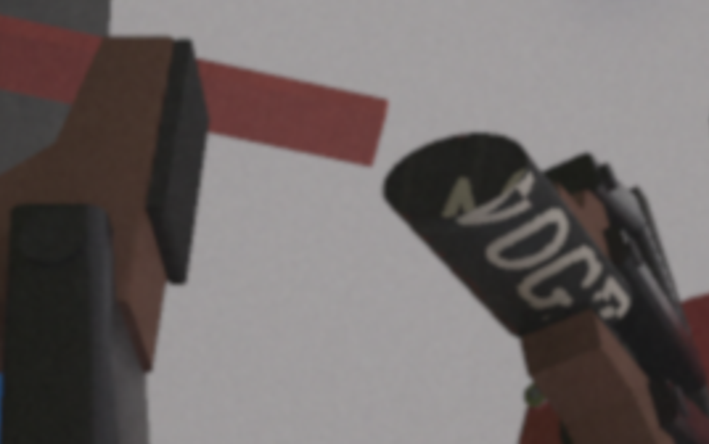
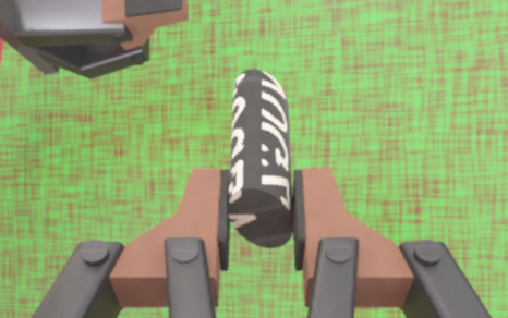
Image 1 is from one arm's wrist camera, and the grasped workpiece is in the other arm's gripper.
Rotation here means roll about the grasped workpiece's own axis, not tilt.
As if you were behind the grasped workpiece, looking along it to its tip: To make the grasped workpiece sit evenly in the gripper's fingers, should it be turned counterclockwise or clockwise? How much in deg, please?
clockwise, 18°

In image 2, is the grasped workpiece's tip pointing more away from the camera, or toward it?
away

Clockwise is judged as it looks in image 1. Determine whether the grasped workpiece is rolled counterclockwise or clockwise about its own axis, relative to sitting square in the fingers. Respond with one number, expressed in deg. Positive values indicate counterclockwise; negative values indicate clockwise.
-18

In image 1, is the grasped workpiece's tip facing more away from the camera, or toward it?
toward

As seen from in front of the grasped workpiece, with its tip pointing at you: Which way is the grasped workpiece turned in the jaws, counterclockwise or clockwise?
clockwise
